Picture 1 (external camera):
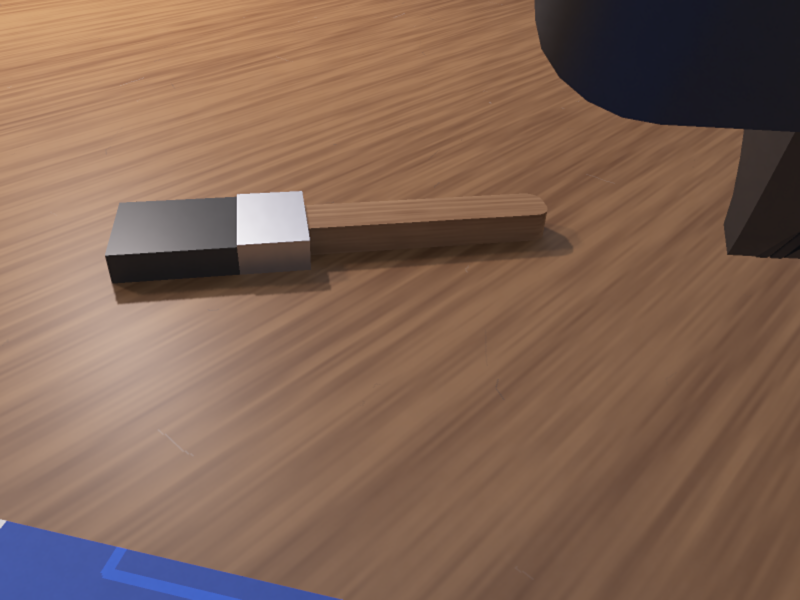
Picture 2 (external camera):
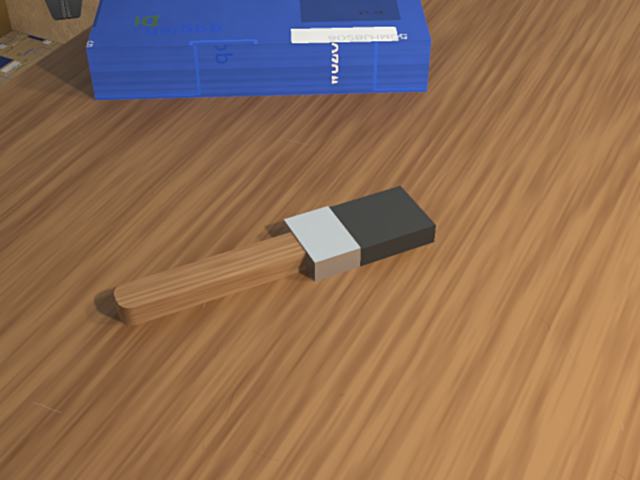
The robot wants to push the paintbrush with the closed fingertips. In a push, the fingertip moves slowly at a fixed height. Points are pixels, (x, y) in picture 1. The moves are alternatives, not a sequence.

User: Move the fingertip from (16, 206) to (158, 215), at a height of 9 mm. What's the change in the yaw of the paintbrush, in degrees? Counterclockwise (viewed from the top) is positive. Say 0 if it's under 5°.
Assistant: 0

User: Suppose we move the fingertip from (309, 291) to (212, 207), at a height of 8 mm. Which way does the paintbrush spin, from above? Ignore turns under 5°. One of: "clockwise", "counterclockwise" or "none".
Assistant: clockwise

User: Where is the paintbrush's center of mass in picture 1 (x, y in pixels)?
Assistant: (306, 229)

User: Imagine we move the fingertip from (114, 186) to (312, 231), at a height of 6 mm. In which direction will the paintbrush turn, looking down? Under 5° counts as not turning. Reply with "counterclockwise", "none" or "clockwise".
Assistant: counterclockwise

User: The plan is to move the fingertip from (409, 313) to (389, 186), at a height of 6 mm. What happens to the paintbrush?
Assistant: It slides, and turns counterclockwise by about 30° (seen from above).

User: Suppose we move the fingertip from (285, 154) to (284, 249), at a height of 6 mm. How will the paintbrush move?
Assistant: It slides, and turns counterclockwise by about 15° (seen from above).

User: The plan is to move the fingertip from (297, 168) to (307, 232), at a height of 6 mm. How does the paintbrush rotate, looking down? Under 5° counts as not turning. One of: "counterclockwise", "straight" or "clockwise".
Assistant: straight
